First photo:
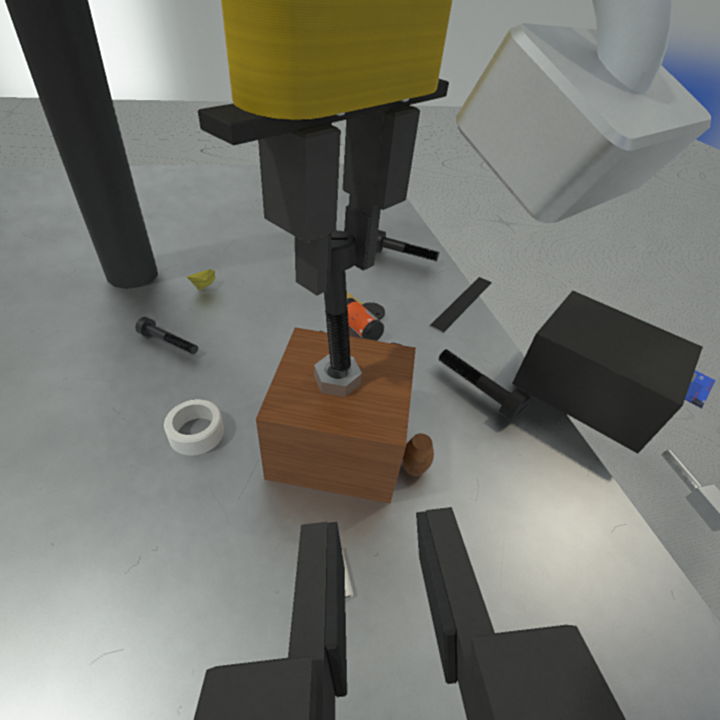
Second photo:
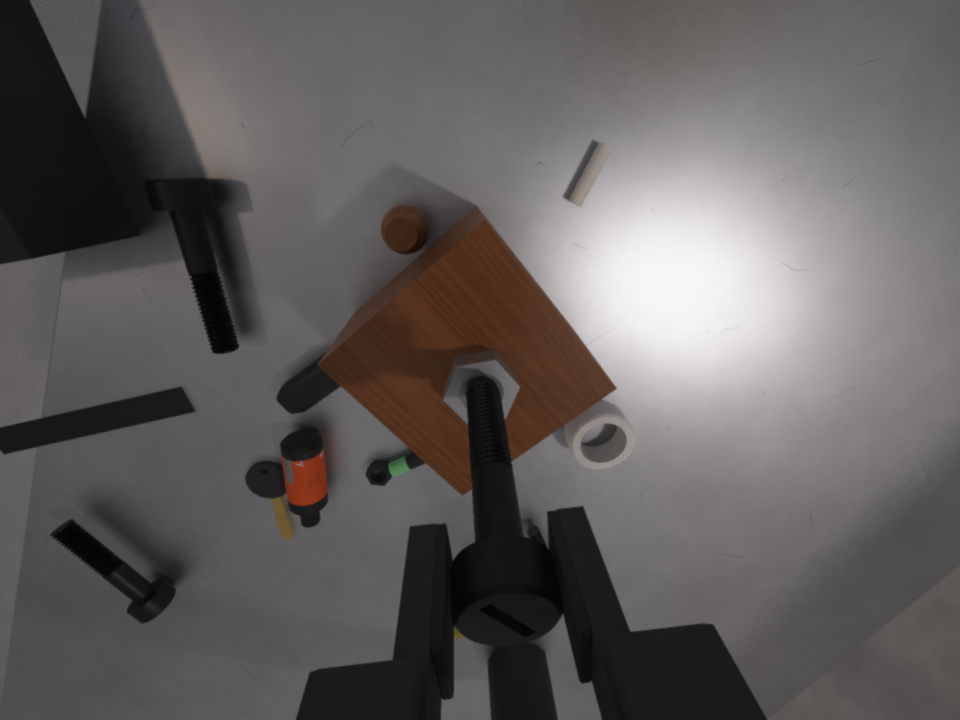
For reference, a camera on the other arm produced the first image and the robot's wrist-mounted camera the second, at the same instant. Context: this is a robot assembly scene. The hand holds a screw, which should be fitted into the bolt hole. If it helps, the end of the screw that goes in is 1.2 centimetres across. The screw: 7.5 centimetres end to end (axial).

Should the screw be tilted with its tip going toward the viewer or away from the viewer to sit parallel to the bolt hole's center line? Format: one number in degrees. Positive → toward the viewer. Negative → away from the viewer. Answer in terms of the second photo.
-9
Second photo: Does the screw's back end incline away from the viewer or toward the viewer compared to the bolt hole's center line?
away
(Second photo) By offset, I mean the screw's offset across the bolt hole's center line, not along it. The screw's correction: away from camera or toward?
Away from the camera.
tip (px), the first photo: (340, 366)
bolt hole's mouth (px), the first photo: (338, 369)
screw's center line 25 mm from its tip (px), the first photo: (338, 329)
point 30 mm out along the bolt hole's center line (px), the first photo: (340, 329)
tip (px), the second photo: (483, 393)
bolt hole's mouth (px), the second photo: (481, 393)
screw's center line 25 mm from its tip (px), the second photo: (488, 444)
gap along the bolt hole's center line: 5 mm
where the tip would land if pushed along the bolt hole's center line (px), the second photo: (482, 387)
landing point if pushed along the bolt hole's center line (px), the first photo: (340, 371)
